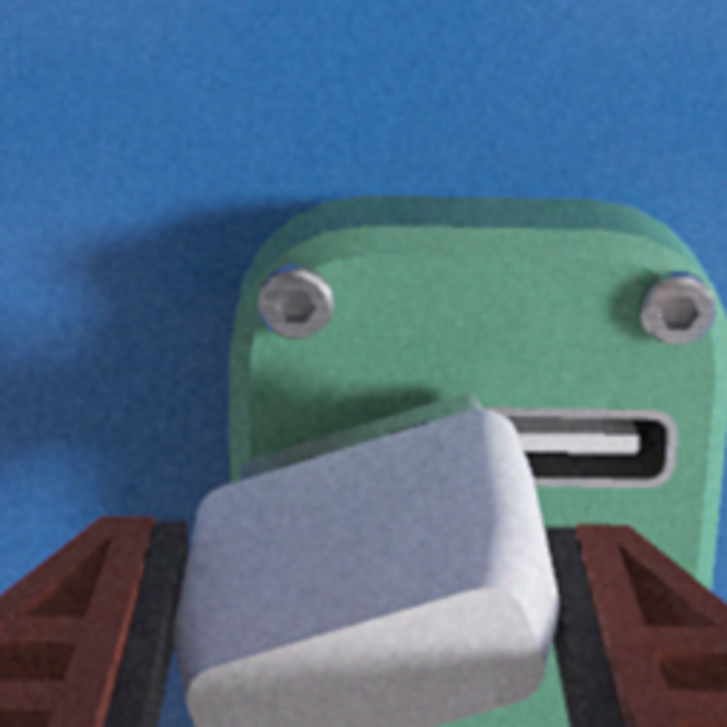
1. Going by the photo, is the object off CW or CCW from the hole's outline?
It's off 20.1° CCW.

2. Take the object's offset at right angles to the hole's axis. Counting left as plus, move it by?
-14.1 mm

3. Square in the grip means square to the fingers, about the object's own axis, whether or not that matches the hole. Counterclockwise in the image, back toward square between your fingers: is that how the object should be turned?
No

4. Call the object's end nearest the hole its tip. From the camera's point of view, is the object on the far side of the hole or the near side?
The near side
